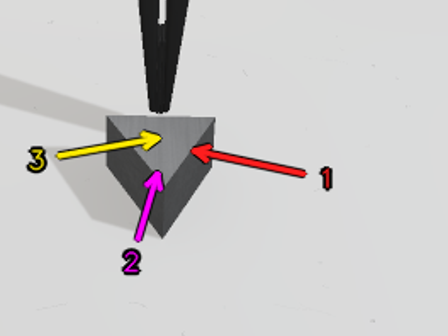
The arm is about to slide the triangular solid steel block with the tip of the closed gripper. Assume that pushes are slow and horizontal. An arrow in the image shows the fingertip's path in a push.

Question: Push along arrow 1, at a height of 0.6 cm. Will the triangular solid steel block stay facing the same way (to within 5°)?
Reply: No.
